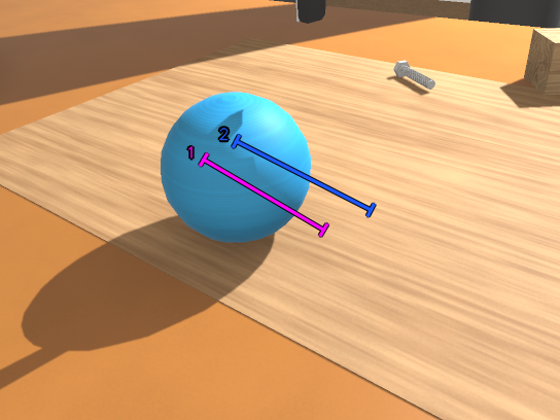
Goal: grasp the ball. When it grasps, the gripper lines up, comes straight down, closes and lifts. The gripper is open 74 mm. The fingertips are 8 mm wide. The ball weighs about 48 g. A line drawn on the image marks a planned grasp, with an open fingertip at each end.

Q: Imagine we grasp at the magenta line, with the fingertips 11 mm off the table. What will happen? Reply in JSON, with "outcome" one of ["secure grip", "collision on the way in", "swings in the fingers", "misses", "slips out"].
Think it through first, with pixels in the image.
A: Open fingertips: (203, 159) and (323, 229)
Way in: clear.
The fingers overlap it by 42 mm from their tips.
Width at the pads: 51 mm
Once gripped, the pads press on it about 10° from head-on.
Weight: about 48 g
Center of mass: (237, 168), 10 mm horizontally from the middle of where it's gripped
The pads can hold that.
Answer: {"outcome": "secure grip"}
